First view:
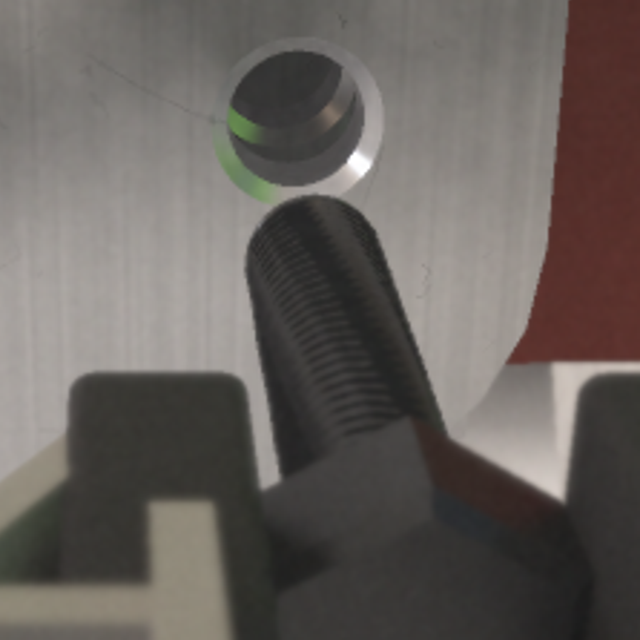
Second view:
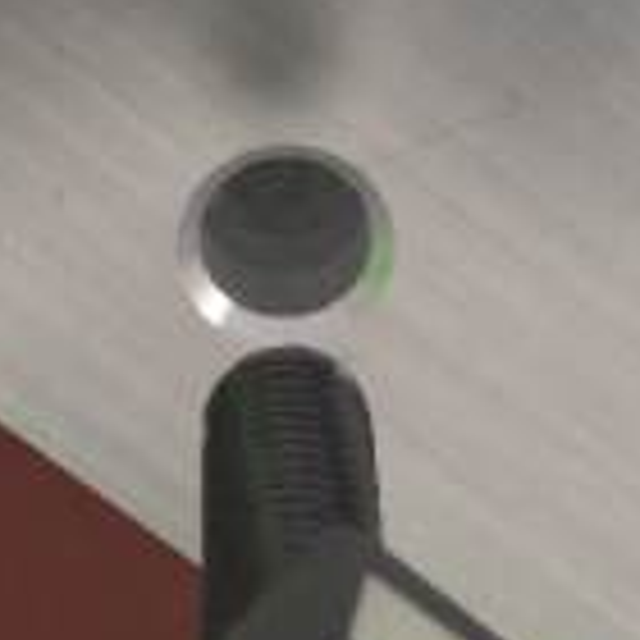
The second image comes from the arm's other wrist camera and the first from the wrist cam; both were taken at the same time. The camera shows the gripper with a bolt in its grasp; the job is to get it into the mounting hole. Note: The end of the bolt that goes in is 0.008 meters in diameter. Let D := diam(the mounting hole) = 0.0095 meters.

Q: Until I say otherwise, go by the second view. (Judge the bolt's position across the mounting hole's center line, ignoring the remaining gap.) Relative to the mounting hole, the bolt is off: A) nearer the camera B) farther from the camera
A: A
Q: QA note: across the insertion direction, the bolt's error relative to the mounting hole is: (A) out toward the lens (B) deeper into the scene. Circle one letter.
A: A
